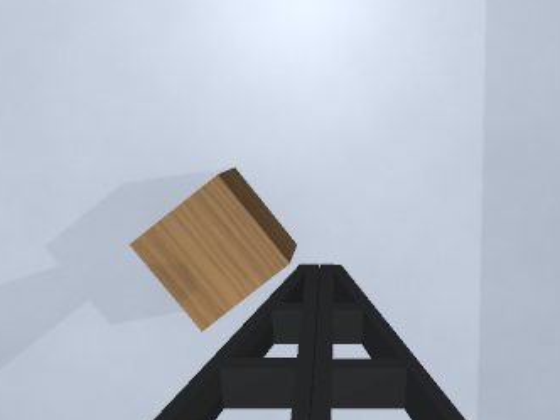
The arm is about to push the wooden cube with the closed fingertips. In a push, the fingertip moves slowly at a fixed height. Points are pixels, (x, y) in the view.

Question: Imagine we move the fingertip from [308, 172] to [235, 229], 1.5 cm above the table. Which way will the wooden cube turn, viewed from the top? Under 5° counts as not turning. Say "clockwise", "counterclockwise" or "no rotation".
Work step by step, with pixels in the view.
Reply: In the view, it goes mostly left.
The center of mass is at [219, 244].
The push's line passes through the center of mass.
Pushing left, through the center of mass, slides it with almost no turn.
Answer: no rotation
